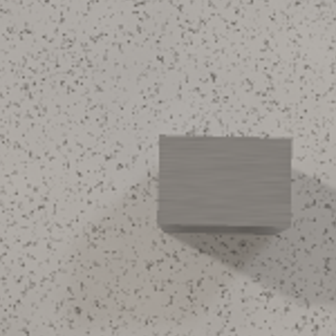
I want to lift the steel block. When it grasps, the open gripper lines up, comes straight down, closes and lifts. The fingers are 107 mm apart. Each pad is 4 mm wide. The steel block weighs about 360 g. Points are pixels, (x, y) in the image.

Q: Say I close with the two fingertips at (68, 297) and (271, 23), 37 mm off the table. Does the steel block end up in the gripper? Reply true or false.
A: false
